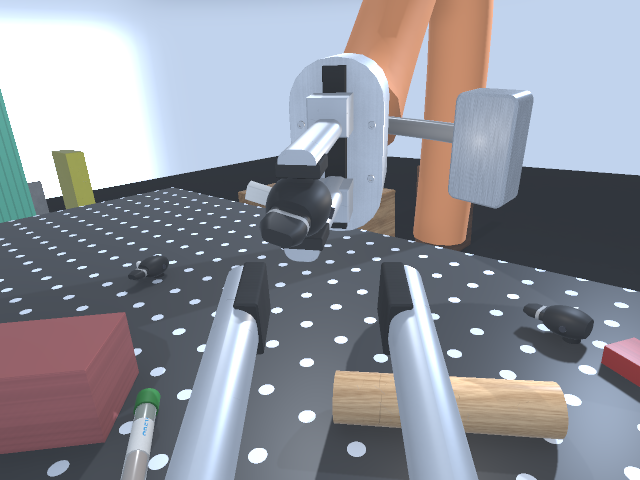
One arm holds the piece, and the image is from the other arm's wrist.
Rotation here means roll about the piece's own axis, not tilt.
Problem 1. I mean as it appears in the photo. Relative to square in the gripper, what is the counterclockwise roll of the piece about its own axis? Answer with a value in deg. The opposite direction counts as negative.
-16
